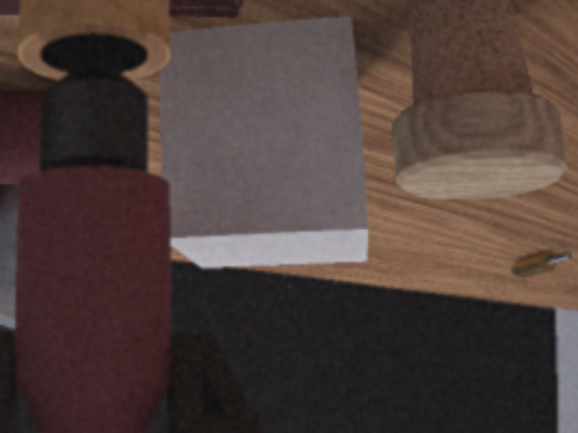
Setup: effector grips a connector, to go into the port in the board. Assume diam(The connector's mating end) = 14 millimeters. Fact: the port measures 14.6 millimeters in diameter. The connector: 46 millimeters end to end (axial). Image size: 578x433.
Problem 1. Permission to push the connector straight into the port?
Yes. It's lined up and straight, so slide it straight in.
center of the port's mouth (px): (94, 55)
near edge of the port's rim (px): (94, 32)
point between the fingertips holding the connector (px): (92, 345)
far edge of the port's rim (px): (93, 75)
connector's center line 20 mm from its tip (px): (93, 232)
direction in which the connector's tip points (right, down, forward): [0.01, -0.99, 0.13]
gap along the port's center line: 4.1 mm
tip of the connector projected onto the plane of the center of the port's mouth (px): (95, 55)
